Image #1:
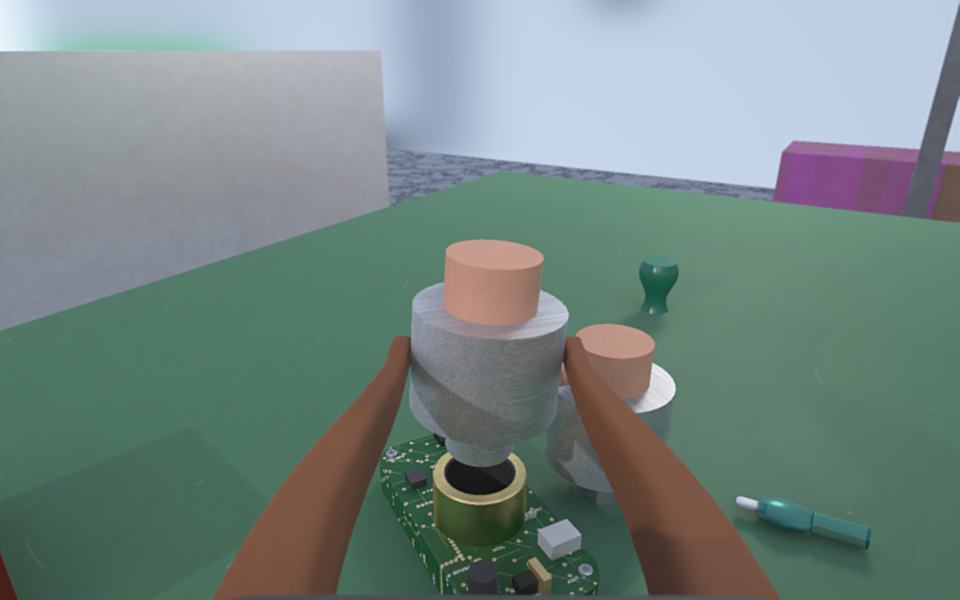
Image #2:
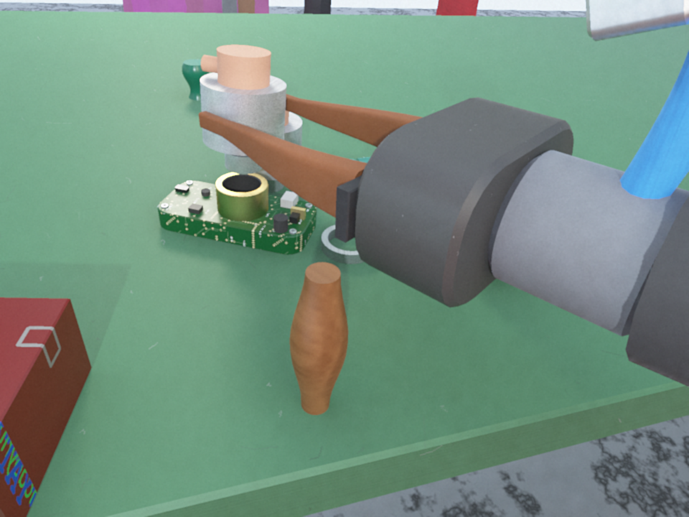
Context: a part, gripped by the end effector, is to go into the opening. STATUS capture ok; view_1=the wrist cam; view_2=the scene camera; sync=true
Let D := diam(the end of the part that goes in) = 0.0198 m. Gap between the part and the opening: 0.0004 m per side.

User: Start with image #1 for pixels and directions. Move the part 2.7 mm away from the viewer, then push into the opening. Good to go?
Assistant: No. Swing the part's top 3.7° to the left, pivoting on its tip. Then make that move, and guide it straight in.
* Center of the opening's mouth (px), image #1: (479, 471)
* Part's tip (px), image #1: (479, 446)
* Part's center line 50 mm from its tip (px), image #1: (492, 287)
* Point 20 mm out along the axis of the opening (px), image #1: (480, 415)
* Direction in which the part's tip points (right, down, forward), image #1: [-0.07, 0.93, 0.37]
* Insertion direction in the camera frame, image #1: [0.00, 0.93, 0.38]
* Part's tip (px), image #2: (243, 167)
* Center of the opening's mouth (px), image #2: (241, 183)
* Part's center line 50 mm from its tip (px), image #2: (243, 71)
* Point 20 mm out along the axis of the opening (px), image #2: (240, 149)
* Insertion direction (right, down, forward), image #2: [-0.07, 0.81, 0.59]
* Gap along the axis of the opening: 10.9 mm
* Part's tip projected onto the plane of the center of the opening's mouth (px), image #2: (244, 185)
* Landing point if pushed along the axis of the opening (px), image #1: (479, 477)
